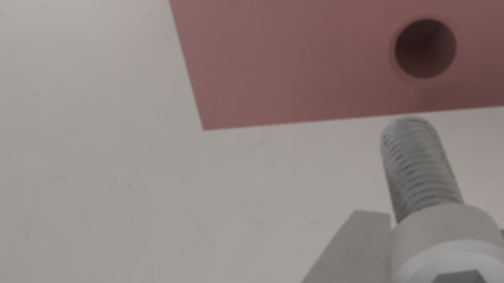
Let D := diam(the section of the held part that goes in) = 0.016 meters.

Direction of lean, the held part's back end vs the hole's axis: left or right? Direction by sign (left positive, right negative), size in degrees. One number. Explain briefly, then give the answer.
Tip at (408, 140)
30 mm back along its center line: (430, 212)
If it were straight, that would be at (429, 210)
The difference has a component of 0.4 px right
At about 4.55 px/mm, that's 0.4 / 4.55 = 0.1 mm
Its back end leans asin(0.1 / 30) = 0° that way
=> 0
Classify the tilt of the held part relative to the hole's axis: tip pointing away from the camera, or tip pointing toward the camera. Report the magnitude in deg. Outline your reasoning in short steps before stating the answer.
If it were straight, the held part would be seen about 33° from end-on
It's seen about 34° from end-on
Its back end leans 34 - 33 = 1° away from the camera, so its tip points toward the camera
=> 1° toward
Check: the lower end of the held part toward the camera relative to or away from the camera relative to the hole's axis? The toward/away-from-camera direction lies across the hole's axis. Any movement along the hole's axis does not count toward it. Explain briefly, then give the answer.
Tip at (408, 140), hole at (427, 52)
Gap along the axis ≈ 15.1 mm
Pushed straight in, it lands at (400, 113)
Its miss has a component of 47.4 px away from the camera
Scale that way ≈ 3.21 px/mm
Offset = 47.4 / 3.21 = 14.8 mm
=> Away
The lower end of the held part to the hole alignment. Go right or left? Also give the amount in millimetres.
12.9 mm right
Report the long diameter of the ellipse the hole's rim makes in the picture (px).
64
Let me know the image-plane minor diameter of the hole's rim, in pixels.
59
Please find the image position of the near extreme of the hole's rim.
(417, 23)
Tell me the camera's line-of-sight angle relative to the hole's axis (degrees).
25
